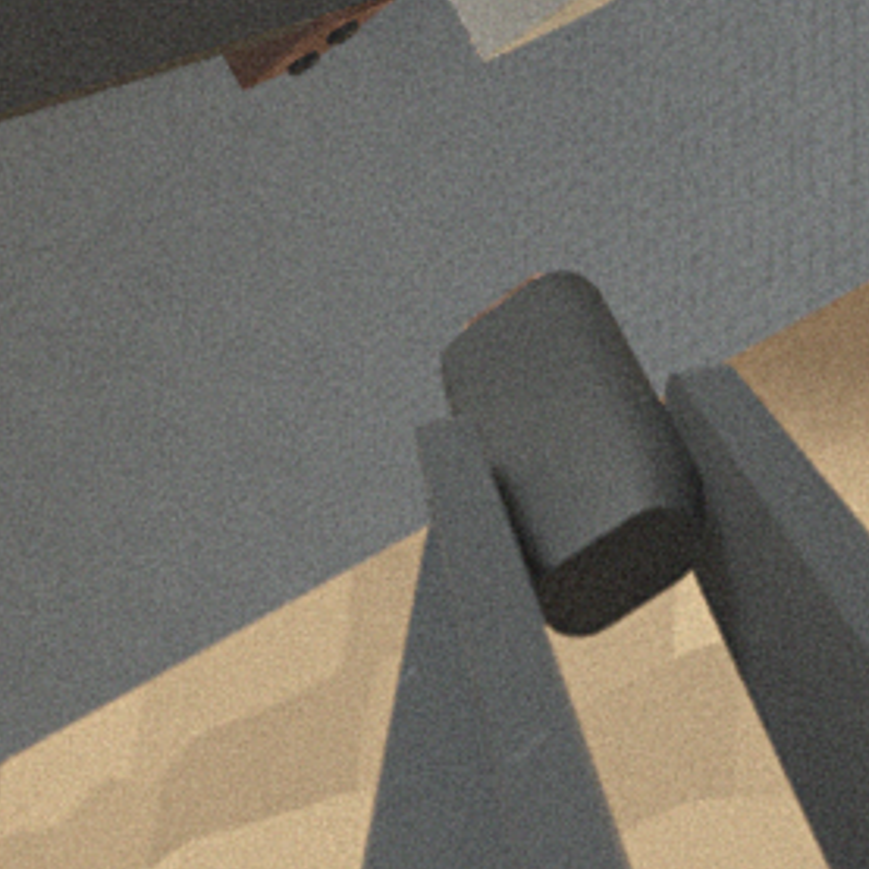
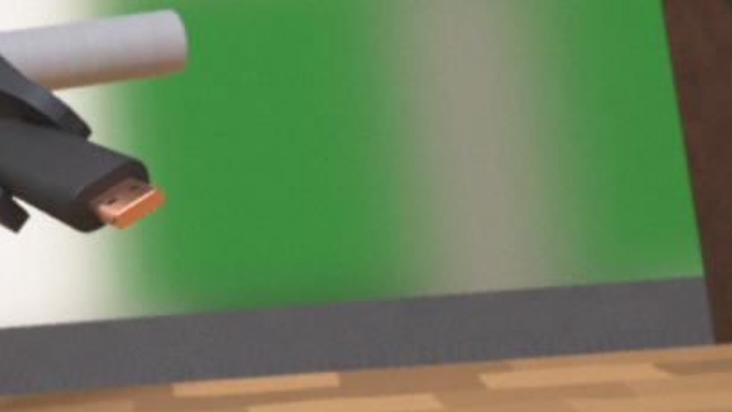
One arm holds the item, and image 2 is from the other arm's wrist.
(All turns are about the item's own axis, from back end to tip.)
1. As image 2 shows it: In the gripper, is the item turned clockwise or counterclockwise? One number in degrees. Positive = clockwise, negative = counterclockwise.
26
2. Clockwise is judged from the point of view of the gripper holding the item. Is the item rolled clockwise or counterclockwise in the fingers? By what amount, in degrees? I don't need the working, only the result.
26 deg counterclockwise
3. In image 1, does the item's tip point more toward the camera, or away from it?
Away
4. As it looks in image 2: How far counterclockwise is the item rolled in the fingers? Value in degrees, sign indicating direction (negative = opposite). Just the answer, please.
-26
